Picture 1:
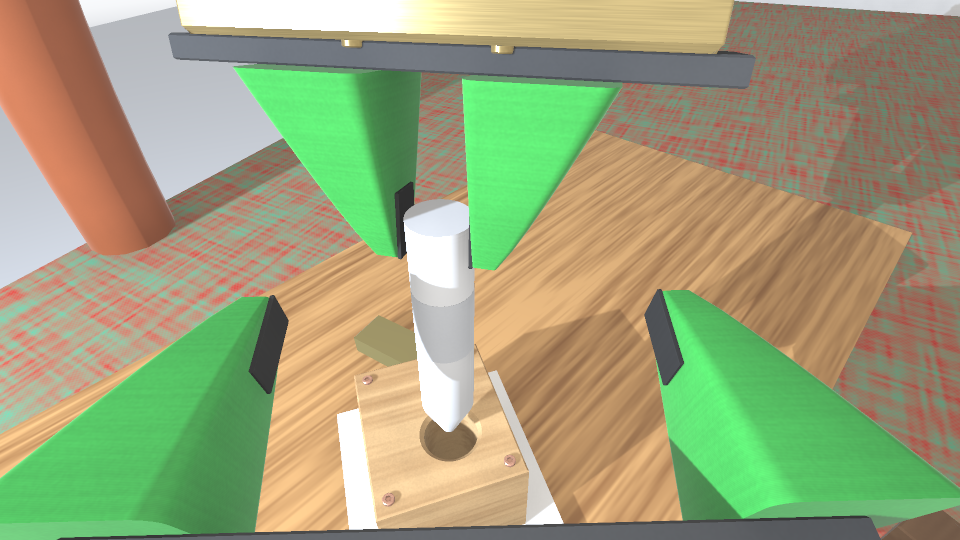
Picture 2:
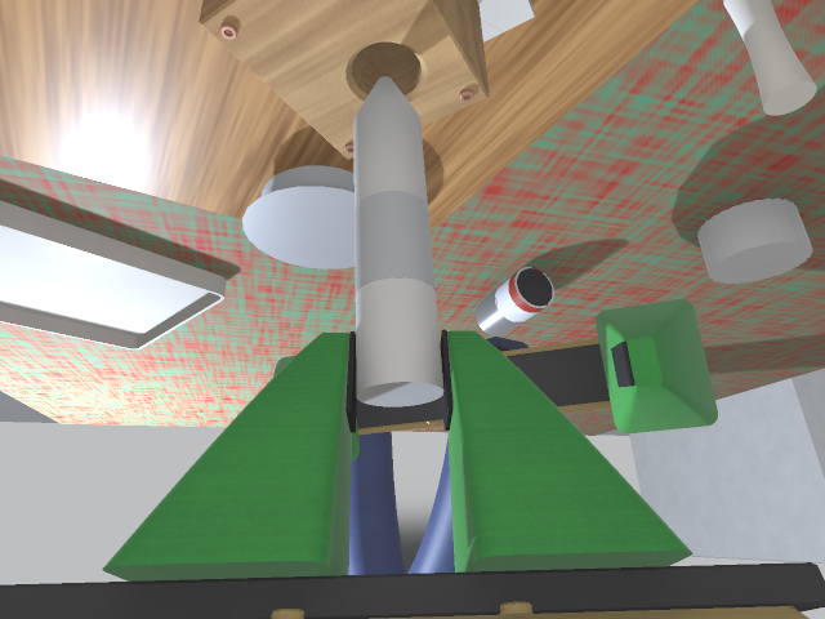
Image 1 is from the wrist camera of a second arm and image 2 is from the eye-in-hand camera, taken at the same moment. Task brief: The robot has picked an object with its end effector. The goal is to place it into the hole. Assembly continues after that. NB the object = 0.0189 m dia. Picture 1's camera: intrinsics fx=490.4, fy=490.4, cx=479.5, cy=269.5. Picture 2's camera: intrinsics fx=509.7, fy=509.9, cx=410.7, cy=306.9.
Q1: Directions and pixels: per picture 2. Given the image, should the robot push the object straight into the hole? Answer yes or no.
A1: No. Tilt the object's tail end 2° to the far side, pivoting on its leading end. Then guide it straight in.
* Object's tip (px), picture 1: x=449, y=426
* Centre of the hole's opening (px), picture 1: x=450, y=432
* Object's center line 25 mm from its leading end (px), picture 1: x=447, y=385
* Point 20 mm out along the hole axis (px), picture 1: x=447, y=401
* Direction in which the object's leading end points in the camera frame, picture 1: [-0.01, 0.79, 0.62]
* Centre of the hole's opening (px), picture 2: x=386, y=76
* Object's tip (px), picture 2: x=385, y=83
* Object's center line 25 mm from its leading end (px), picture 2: x=388, y=147
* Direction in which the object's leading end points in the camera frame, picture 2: [-0.06, -0.90, 0.43]
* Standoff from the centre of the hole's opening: 3.0 mm
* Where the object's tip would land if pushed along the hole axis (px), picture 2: x=385, y=75
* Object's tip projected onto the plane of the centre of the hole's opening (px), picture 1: x=449, y=431
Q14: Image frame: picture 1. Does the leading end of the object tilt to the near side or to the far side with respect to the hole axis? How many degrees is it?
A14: 1° to the near side
